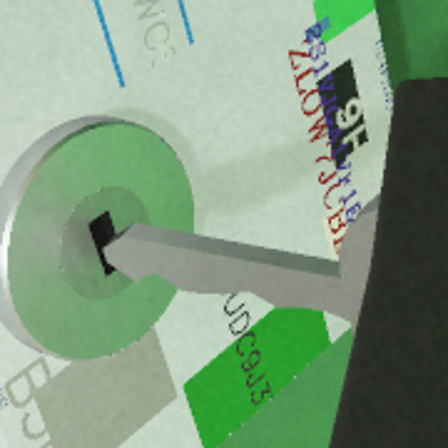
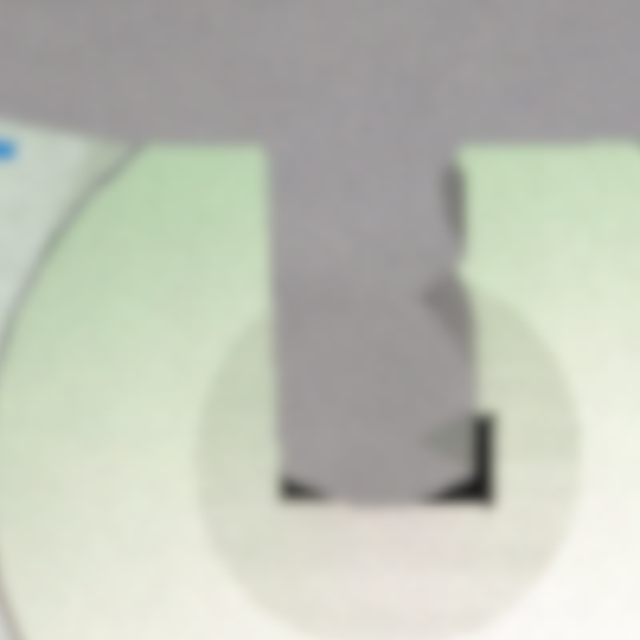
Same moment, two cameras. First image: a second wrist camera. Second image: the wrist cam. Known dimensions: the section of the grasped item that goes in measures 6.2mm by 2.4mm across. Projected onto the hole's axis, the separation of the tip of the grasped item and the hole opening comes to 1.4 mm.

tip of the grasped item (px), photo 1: (111, 248)
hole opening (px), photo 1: (106, 243)
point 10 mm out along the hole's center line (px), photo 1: (175, 265)
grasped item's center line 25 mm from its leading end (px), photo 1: (324, 290)
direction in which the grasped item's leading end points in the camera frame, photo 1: [-0.93, -0.17, 0.33]
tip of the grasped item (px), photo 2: (380, 470)
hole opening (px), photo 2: (388, 458)
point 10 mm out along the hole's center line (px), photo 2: (364, 401)
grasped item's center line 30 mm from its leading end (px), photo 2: (380, 64)
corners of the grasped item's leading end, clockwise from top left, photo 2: (350, 434), (410, 434), (410, 507), (350, 507)
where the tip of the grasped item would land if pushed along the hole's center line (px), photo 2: (383, 478)
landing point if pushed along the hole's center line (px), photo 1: (102, 245)
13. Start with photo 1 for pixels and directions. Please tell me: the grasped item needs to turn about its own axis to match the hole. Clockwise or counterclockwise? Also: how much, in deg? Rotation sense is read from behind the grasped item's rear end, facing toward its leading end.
clockwise, 3 deg
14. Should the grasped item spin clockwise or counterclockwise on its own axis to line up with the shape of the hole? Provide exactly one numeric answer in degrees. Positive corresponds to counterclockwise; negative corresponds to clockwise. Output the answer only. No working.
-3
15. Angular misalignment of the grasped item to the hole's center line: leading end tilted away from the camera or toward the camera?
toward
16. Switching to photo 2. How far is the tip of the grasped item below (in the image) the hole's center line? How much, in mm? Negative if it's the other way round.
1
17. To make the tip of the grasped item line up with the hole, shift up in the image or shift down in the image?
up
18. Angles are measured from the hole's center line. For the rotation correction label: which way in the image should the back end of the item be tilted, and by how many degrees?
Left, 4°
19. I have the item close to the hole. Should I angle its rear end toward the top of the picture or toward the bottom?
Bottom
